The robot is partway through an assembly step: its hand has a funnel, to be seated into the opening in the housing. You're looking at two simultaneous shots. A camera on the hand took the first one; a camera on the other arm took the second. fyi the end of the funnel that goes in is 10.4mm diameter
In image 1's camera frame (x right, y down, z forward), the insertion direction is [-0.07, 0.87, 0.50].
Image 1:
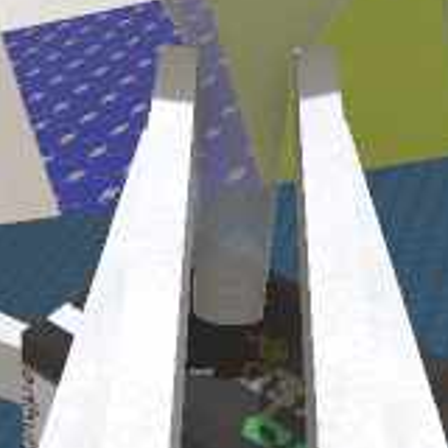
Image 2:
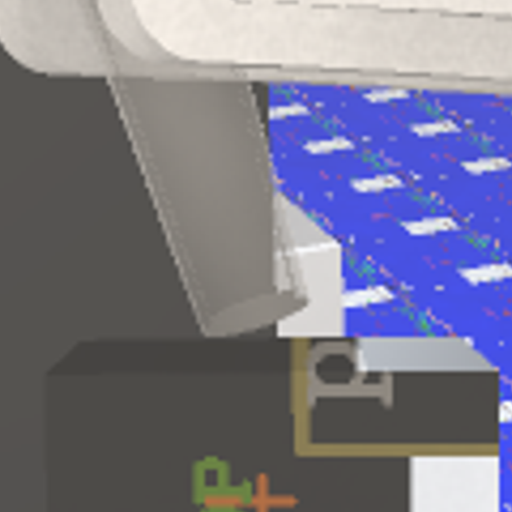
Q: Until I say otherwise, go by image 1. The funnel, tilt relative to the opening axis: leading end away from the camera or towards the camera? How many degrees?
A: Towards, 21 degrees
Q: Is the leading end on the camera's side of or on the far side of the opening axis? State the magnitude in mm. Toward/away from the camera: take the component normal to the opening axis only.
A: 0.0 mm
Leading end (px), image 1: (227, 312)
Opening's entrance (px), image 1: (226, 322)
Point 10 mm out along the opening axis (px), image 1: (233, 258)
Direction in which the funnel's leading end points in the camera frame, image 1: [-0.06, 0.99, 0.15]
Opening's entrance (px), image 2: (256, 339)
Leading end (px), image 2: (256, 316)
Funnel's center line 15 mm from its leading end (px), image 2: (193, 124)
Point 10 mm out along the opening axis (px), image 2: (255, 203)
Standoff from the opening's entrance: 1.6 mm
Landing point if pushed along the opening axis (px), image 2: (256, 339)
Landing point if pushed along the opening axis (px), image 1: (226, 322)
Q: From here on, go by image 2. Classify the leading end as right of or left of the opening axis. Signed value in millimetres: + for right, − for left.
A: 0.0
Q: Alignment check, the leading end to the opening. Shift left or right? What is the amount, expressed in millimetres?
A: 0.0 mm
